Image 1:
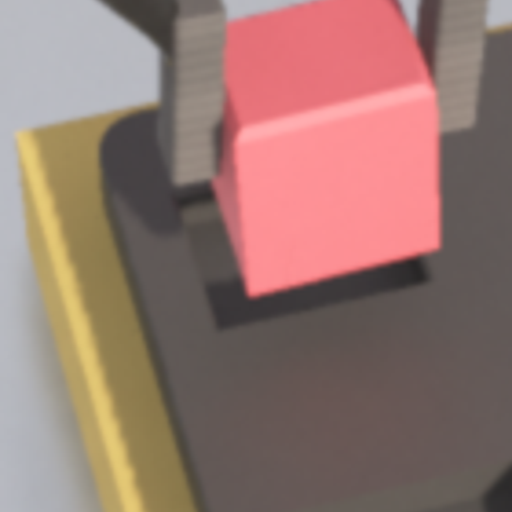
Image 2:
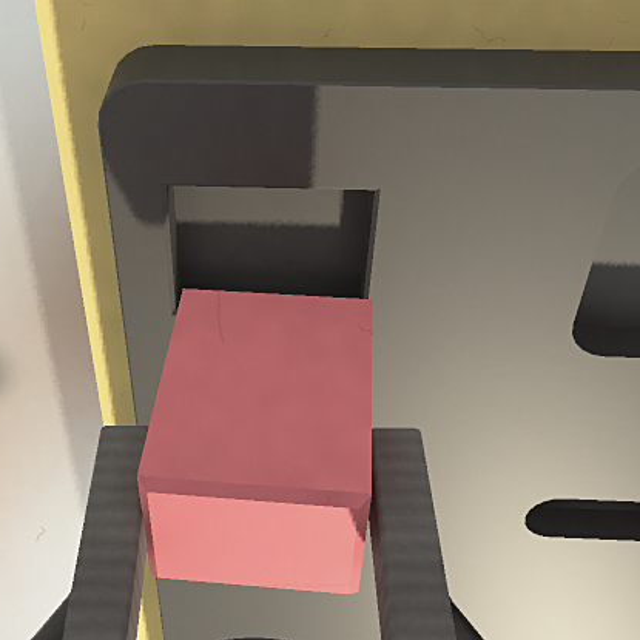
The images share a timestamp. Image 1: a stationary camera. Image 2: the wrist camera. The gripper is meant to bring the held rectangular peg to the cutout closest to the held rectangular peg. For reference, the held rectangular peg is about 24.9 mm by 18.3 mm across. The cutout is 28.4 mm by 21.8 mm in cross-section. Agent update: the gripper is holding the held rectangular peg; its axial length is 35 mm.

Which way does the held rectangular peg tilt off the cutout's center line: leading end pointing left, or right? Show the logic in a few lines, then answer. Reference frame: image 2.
Leading end at (276, 340)
30 mm back along its center line: (256, 511)
If it were straight, that would be at (267, 511)
The difference has a component of 11.8 px left
At about 8.68 px/mm, that's 11.8 / 8.68 = 1.4 mm
Its back end leans asin(1.4 / 30) = 3° that way, so its leading end points right
Answer: Right

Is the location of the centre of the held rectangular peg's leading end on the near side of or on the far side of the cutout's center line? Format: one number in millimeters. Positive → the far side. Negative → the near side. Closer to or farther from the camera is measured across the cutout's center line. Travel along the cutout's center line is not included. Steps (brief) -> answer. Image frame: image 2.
Image 2: leading end at (276, 340), cutout at (268, 256)
Image 1: leading end at (325, 220), cutout at (300, 236)
Let g be the gap along the axis, d the offset away from image 2's camera, and s the offset to the right in image 2
s ≈ 1.7 mm
In image 2 it looks 11.6 mm out along the axis: 0.59 g + 0.81 d - 0.01 s = 11.6
In image 1 it looks 2.1 mm out along the axis: 0.58 g - 0.79 d + 0.19 s = 2.1
Solving: g = 11.3 mm, d = 6.1 mm
Answer: +6.1
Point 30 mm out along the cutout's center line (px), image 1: (300, 97)
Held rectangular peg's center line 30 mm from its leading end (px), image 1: (315, 79)
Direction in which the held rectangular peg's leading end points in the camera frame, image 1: [0.08, 0.59, 0.80]
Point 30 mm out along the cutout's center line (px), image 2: (259, 403)
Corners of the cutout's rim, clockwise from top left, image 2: (165, 188), (375, 192), (361, 317), (175, 311)
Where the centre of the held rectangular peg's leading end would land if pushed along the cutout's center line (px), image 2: (278, 290)
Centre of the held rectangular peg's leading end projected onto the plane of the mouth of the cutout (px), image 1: (324, 271)

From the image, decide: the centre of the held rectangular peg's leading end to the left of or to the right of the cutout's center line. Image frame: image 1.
Right

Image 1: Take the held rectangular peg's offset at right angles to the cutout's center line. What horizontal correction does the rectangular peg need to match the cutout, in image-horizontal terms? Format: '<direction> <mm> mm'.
left 3.2 mm

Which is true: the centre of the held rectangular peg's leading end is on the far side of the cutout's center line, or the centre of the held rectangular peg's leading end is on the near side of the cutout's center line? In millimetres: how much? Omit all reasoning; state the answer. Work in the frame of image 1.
Near side, 5.5 mm
